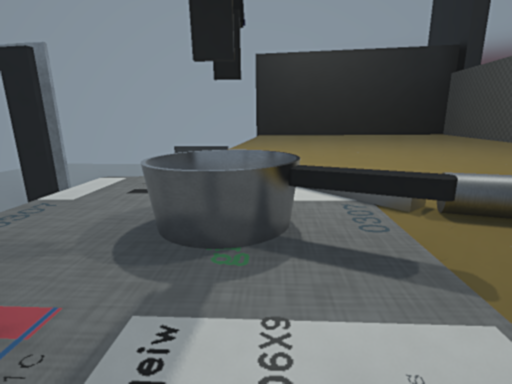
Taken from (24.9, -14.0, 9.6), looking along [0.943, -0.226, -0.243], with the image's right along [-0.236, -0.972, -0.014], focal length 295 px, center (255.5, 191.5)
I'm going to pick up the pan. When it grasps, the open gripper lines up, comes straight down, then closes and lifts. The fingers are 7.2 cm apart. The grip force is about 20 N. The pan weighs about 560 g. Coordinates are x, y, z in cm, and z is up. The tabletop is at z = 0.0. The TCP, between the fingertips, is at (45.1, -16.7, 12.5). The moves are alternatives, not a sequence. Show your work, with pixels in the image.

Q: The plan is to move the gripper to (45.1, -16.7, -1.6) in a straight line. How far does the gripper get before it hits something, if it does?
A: Path of the gripper's tip: (222, 72) to (229, 269)
Height above the table: 12.5 cm to -1.6 cm
After 12.1 cm, a finger hits the pan at (244, 226).
Answer: About 12.1 cm

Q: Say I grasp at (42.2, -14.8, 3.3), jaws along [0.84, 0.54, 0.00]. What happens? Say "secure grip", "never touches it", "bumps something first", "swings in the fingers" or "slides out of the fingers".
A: Open fingertips: (172, 212) and (244, 239)
Their height above the table: 3.3 cm
Way in: a finger hits the pan at (182, 171).
Answer: bumps something first

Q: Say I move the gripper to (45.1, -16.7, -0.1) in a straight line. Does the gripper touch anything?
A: Path of the gripper's tip: (222, 72) to (229, 252)
Height above the table: 12.5 cm to -0.1 cm
After 12.2 cm, a finger hits the pan at (244, 226).
Answer: Yes.
